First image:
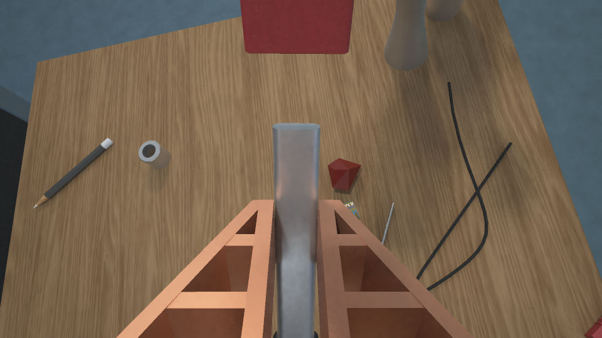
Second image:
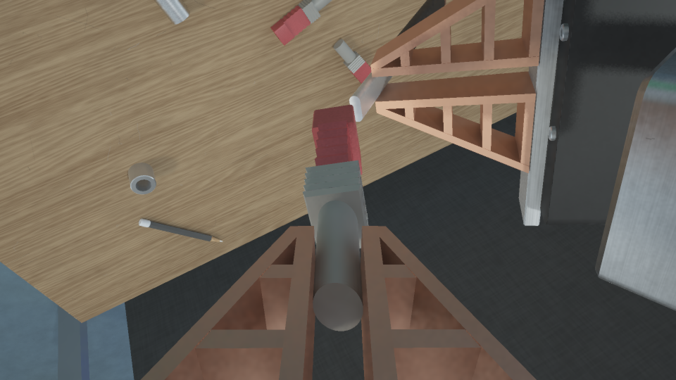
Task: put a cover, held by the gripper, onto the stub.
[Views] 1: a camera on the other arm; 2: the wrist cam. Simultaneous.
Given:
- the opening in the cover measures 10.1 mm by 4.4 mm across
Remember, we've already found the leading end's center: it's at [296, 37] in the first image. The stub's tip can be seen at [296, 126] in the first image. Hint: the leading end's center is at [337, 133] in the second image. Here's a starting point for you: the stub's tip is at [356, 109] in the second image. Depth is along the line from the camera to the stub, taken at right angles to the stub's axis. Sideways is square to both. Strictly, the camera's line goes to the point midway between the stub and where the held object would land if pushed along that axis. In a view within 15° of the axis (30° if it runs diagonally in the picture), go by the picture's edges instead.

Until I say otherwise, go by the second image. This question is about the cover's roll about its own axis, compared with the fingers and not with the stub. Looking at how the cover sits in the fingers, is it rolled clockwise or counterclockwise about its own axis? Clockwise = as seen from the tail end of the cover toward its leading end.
Counterclockwise

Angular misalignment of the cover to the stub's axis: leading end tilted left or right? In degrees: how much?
Left, 16°

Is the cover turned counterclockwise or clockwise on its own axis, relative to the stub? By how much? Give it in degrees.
0°

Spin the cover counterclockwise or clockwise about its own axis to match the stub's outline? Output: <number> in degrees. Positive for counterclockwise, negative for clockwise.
0

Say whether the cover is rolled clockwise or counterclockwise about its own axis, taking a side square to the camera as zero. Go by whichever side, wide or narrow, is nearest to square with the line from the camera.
Counterclockwise

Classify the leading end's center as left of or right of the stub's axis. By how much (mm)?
0.0 mm

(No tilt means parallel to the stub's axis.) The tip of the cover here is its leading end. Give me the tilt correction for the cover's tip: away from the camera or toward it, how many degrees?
Toward the camera, 15°

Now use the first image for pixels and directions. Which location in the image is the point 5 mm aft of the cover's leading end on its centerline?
[297, 10]

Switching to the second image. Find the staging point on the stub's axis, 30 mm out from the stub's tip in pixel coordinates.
[322, 154]

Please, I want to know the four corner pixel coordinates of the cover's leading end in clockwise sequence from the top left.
[313, 109], [352, 103], [360, 154], [323, 160]

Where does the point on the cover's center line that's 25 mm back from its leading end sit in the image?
[337, 175]

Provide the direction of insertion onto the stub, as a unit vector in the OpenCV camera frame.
[0.36, -0.57, 0.74]

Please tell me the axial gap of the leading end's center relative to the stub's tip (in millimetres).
17.2 mm

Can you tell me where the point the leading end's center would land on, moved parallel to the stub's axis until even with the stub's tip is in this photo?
[356, 109]

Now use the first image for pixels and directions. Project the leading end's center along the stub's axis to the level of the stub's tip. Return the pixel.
[296, 126]
